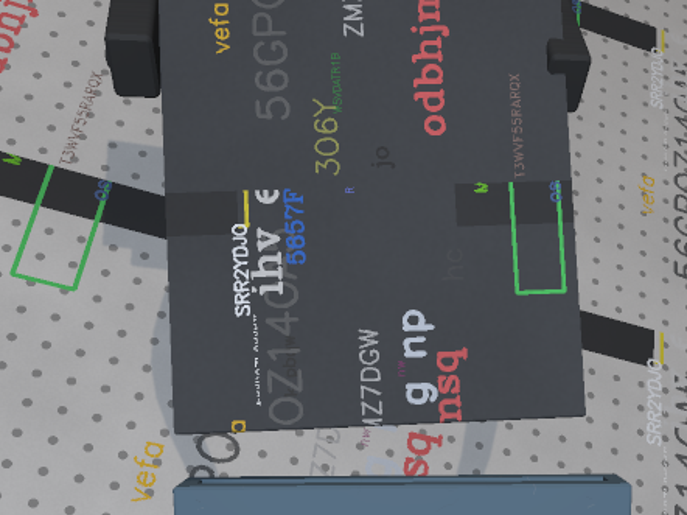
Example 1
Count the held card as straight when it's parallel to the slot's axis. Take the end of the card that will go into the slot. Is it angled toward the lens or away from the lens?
Toward the lens
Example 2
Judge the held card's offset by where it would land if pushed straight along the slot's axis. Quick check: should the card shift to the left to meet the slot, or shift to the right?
It should shift to the right.
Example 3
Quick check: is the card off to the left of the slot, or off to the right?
It's off to the left.
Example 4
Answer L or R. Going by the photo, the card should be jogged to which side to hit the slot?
R
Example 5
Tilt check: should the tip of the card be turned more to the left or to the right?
left
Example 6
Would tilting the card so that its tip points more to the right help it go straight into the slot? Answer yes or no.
no
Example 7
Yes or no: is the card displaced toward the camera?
Yes
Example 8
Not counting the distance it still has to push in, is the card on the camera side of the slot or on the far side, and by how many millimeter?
On the camera side, 4.0 mm.
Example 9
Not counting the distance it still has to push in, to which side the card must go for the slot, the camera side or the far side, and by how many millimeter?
To the far side, 4.0 mm.
